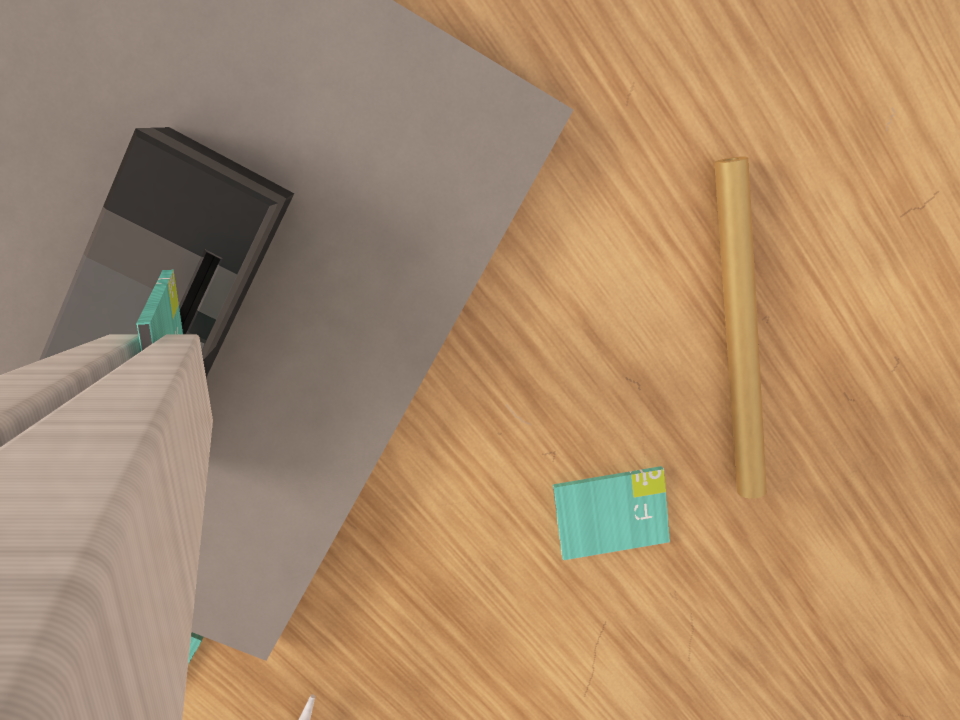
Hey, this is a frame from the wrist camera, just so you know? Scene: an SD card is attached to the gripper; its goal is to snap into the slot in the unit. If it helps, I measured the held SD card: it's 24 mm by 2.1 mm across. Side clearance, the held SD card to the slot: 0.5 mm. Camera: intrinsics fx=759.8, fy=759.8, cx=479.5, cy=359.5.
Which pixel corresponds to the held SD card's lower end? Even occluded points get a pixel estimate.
[176, 325]
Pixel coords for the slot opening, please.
[189, 307]
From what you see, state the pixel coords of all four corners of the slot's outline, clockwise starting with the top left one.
[205, 252], [220, 259], [173, 359], [159, 353]
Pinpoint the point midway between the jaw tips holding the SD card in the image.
[164, 376]
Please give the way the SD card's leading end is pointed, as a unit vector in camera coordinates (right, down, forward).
[-0.24, -0.38, 0.89]
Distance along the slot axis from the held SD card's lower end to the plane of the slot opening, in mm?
5.8 mm
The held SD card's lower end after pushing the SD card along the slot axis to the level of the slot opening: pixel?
[184, 318]
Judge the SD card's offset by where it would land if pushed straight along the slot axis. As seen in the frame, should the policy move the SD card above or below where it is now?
Above
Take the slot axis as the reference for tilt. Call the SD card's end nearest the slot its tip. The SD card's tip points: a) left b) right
a
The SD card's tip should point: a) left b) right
b
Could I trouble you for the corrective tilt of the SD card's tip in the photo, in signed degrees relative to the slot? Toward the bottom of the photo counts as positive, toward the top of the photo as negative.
+5°
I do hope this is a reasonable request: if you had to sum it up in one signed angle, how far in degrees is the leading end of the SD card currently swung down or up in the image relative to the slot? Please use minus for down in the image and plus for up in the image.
+5°
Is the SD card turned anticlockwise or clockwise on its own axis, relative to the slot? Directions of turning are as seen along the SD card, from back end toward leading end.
anticlockwise
